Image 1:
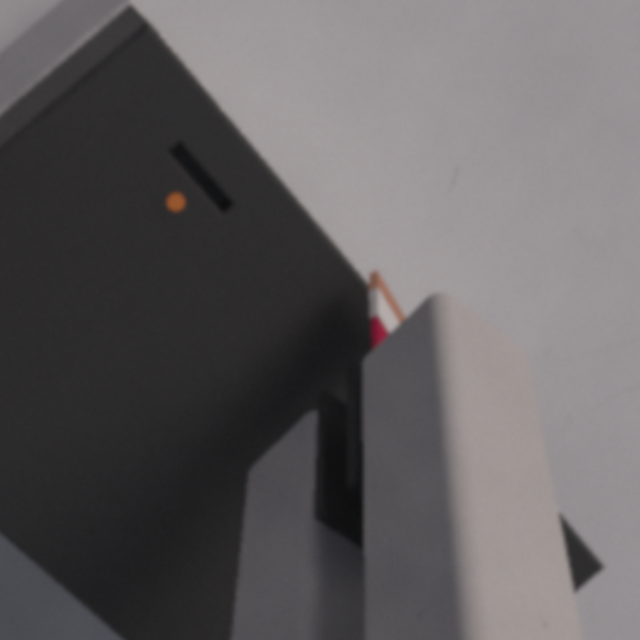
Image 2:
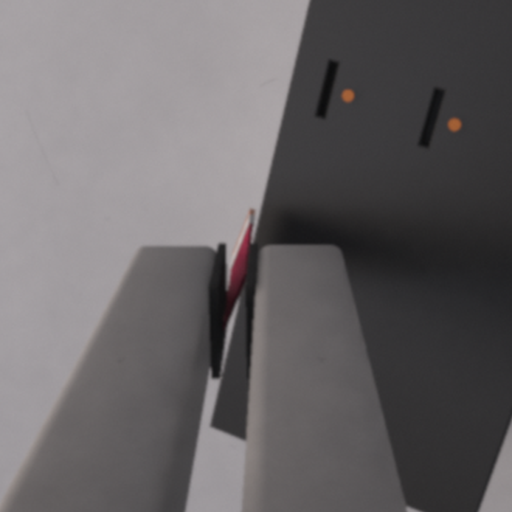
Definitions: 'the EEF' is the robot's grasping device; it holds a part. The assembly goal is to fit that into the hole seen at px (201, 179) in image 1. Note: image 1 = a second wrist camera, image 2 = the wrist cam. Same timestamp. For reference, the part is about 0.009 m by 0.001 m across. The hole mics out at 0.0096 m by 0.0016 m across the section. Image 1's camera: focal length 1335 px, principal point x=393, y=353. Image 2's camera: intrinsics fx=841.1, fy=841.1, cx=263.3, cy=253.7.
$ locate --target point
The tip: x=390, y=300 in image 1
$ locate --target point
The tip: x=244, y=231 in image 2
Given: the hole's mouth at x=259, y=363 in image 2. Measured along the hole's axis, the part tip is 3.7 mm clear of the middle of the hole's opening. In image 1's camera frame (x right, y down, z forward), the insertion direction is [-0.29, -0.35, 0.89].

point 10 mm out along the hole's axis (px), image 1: x=216, y=200
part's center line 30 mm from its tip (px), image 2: x=236, y=287
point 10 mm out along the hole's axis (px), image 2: x=239, y=382
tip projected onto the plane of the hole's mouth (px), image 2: x=251, y=227
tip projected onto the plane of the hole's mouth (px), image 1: x=381, y=290
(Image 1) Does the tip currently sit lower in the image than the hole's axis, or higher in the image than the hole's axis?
lower
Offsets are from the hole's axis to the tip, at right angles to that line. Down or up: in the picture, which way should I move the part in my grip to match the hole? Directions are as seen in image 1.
up
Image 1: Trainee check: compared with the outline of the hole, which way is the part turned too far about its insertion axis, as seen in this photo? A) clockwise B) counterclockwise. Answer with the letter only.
A
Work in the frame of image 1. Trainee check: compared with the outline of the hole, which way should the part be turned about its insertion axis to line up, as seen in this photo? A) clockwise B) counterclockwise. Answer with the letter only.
B
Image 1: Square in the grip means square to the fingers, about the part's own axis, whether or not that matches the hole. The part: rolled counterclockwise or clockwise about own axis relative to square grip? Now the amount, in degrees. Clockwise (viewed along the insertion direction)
clockwise, 22 deg
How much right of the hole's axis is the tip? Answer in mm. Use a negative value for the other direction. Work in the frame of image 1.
21.6
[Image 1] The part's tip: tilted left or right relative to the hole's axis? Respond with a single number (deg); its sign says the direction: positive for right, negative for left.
15
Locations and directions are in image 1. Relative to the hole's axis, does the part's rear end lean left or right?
left
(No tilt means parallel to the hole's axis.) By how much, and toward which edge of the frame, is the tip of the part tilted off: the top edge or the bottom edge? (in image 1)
12° toward the top edge
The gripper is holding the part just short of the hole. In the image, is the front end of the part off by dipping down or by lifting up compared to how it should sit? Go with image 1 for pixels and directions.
up
